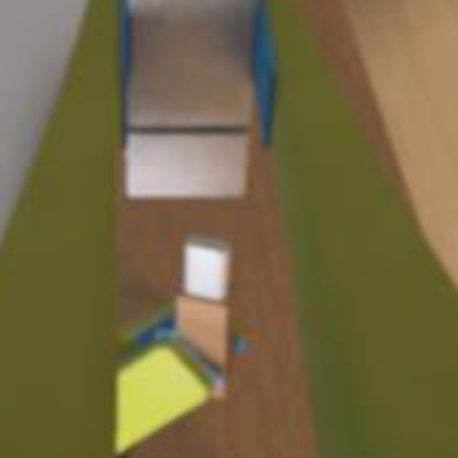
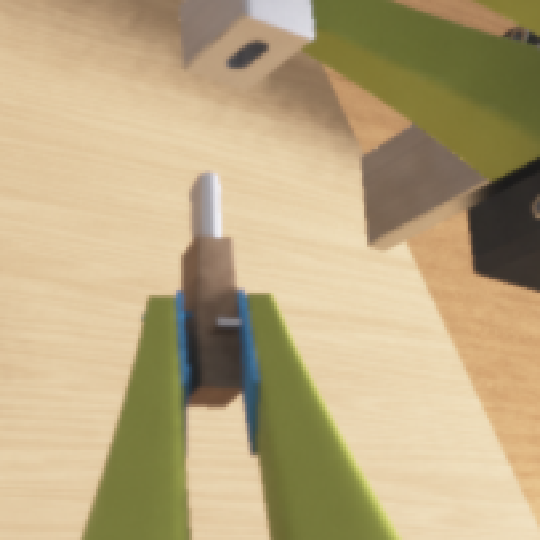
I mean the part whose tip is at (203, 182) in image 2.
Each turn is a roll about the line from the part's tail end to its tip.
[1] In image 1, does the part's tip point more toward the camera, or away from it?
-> toward
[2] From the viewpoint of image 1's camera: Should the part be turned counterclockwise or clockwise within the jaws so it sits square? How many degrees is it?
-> 14 degrees clockwise
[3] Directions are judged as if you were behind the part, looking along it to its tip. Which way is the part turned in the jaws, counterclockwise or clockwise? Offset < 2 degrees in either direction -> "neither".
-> clockwise
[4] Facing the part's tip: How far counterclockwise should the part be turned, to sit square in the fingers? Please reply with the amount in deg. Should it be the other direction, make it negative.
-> -14
